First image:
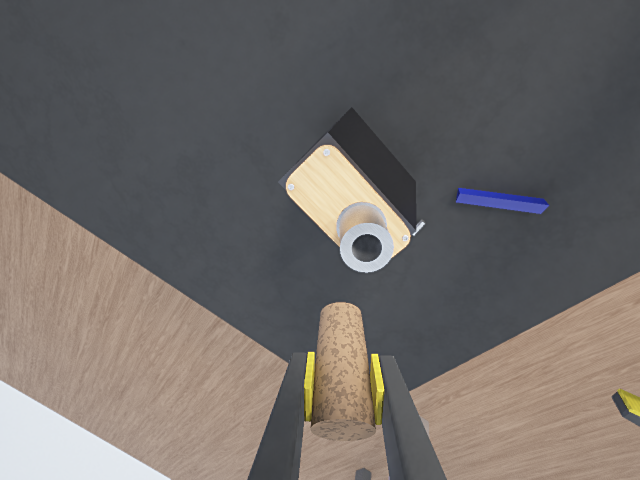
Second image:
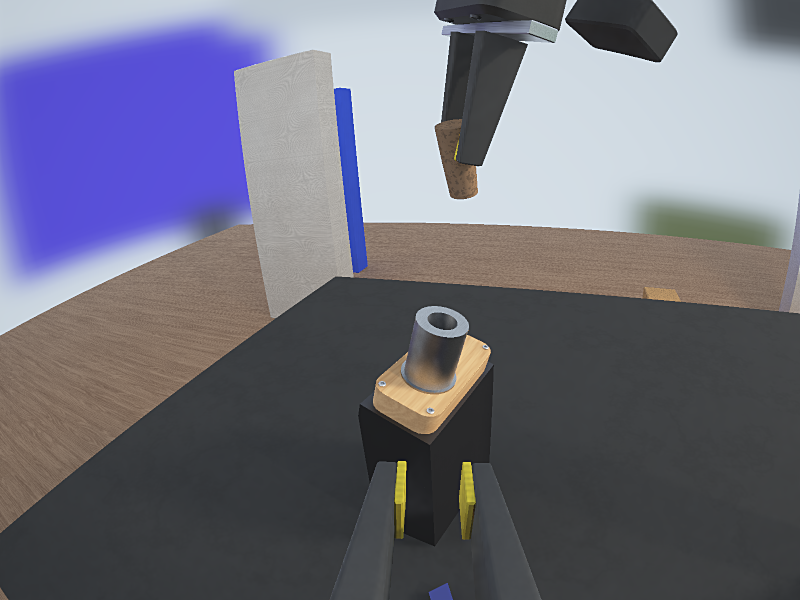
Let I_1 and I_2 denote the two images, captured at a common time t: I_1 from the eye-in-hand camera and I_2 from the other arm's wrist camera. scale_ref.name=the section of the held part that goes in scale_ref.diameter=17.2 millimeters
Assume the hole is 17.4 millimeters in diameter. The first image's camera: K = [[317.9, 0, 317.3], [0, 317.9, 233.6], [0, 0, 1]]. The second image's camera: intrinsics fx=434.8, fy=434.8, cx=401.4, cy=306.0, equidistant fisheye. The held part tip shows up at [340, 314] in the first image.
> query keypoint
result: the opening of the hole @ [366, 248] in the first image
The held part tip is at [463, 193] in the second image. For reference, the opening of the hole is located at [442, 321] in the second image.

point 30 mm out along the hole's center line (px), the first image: [372, 271]
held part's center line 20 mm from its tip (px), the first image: [341, 367]
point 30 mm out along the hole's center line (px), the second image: [454, 274]
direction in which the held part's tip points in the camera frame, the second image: [0.20, 0.77, 0.60]
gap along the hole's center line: 7.0 cm
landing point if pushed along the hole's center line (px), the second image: [437, 305]
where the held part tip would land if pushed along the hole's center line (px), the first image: [338, 244]
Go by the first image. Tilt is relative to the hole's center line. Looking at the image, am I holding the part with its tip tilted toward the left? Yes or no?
No
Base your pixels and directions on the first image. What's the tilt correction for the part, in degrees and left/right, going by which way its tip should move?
3° left
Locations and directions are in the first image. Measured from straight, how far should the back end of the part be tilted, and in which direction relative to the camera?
22°, toward the camera
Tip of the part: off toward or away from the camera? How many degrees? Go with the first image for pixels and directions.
Toward, 22°
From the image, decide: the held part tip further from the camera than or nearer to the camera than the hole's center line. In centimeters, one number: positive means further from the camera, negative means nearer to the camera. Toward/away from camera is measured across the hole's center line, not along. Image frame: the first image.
-0.5
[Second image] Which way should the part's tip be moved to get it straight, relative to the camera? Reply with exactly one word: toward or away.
toward
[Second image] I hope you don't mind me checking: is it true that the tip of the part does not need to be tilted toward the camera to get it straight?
No
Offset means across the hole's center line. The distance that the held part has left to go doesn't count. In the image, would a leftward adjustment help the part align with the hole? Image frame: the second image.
No
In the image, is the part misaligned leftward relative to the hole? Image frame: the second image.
Yes
